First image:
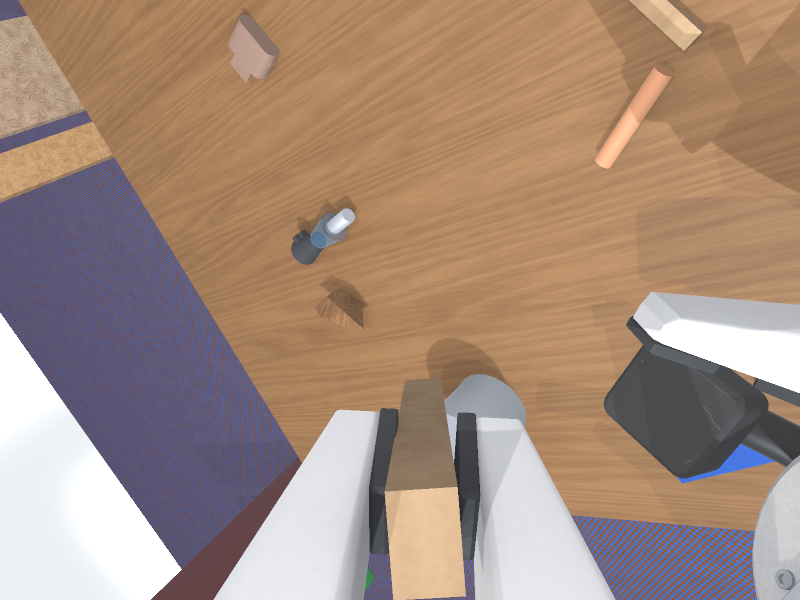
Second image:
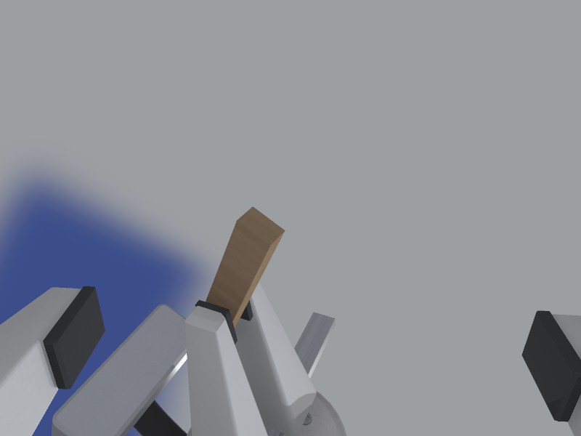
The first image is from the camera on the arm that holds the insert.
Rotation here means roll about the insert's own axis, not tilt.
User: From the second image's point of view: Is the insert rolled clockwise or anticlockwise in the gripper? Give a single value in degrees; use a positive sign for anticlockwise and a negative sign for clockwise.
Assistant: -7
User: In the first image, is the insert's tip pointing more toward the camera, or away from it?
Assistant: Away
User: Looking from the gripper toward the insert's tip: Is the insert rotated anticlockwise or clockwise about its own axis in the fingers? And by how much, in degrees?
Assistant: Anticlockwise, 7 degrees
